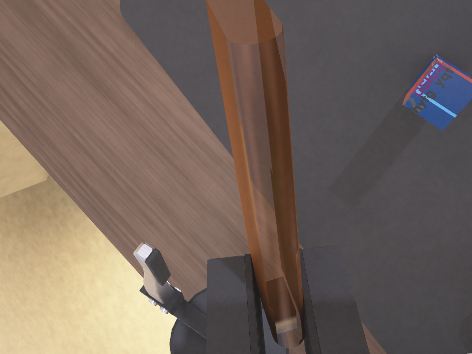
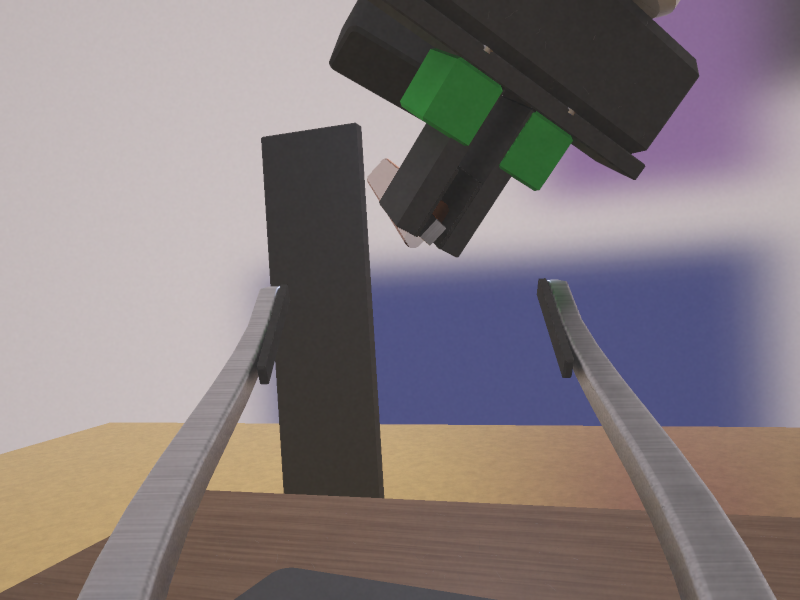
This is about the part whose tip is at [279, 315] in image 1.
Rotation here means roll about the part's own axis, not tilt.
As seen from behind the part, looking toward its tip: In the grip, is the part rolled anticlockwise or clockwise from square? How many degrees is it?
anticlockwise, 12 degrees
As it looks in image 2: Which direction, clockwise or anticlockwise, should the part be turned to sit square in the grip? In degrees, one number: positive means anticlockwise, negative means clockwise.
+12
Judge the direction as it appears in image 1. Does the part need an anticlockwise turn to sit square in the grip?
no
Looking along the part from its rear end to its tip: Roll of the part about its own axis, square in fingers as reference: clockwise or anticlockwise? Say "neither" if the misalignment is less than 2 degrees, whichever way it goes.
anticlockwise
